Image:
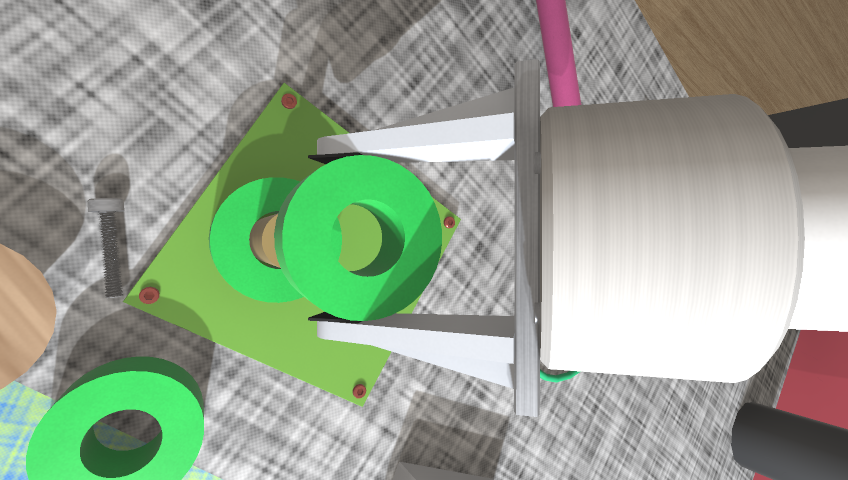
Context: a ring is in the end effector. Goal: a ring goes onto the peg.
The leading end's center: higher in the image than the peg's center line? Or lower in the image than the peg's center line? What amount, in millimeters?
1 mm higher
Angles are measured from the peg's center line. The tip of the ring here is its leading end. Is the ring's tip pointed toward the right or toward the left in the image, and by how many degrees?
Toward the right, 3°
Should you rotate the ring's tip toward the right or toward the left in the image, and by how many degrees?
Toward the left, 3°
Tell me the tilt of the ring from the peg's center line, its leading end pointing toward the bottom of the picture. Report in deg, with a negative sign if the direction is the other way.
0
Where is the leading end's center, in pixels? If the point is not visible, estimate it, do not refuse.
[350, 237]
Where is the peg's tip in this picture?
[293, 240]
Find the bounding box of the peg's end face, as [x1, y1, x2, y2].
[262, 210, 323, 270]
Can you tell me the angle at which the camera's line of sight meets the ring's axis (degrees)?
16
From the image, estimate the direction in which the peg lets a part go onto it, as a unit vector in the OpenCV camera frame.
[-0.49, 0.00, 0.87]
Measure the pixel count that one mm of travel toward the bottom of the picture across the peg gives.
3.3
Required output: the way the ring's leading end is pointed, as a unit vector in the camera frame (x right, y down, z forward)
[-0.45, -0.01, 0.89]
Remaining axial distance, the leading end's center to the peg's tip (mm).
Can't tell exactly from nearly end-on: about 2 to 16 mm. A side view would help.
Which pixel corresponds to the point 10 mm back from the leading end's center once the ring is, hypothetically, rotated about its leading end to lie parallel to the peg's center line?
[361, 237]
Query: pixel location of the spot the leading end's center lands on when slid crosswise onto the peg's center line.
[299, 240]
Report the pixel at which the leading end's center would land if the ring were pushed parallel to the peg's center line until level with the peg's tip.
[343, 237]
